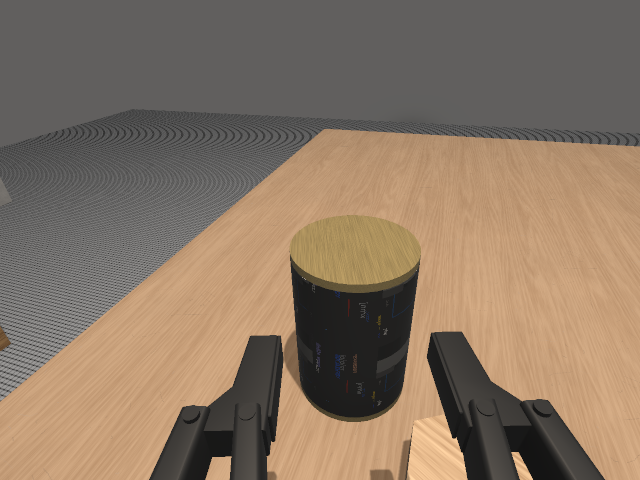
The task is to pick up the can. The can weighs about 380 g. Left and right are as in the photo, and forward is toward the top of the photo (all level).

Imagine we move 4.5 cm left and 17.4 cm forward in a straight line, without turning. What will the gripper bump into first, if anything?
The can
